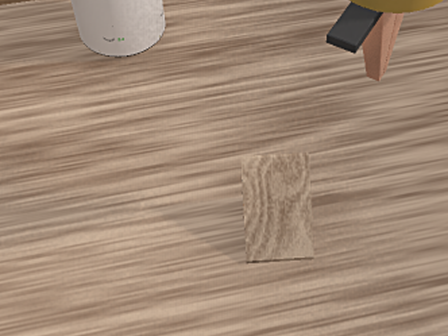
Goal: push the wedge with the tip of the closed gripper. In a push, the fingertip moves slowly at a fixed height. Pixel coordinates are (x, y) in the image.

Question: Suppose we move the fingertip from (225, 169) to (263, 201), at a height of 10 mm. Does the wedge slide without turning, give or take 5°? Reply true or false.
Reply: false
